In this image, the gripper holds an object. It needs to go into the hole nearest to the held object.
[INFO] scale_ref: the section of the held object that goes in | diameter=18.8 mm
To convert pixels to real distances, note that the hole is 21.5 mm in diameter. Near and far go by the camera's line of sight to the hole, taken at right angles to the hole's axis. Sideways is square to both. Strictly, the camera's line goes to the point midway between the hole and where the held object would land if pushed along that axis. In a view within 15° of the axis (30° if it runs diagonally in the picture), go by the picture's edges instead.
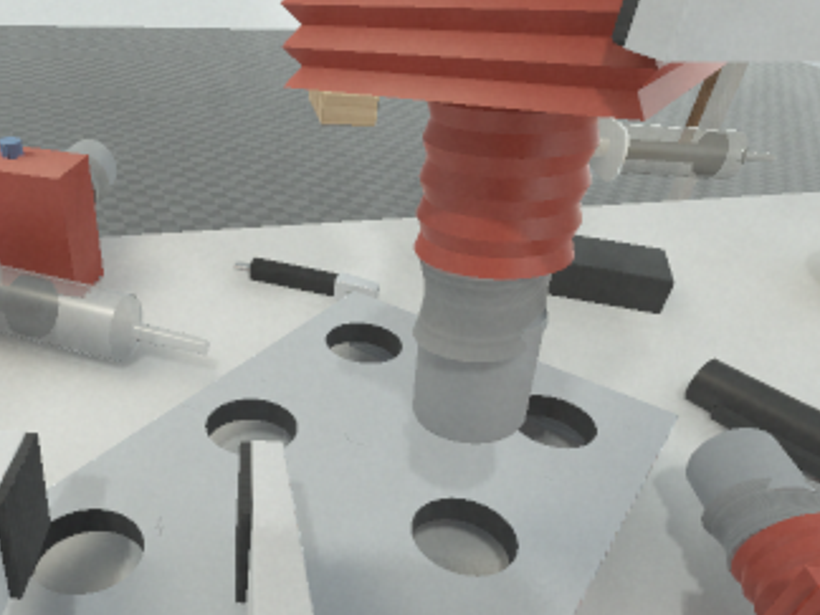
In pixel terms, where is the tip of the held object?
(467, 413)
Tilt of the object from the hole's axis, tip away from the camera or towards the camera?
Towards
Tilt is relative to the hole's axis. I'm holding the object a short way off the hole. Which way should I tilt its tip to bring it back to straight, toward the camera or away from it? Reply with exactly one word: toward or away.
away
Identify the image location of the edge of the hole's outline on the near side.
(453, 572)
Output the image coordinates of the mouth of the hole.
(464, 534)
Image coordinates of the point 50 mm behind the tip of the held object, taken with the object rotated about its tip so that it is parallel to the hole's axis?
(561, 83)
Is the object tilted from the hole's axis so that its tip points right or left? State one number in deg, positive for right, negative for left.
+6
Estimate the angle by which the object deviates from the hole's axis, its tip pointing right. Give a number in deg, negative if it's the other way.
+6
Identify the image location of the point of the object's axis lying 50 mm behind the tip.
(517, 77)
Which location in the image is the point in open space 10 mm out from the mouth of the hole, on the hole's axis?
(476, 498)
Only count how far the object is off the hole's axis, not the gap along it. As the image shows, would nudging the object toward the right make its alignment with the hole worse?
No
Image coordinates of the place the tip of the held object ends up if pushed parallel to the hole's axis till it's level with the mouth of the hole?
(433, 533)
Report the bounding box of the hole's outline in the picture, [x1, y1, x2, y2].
[411, 497, 518, 576]
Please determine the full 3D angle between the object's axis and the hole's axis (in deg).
6°
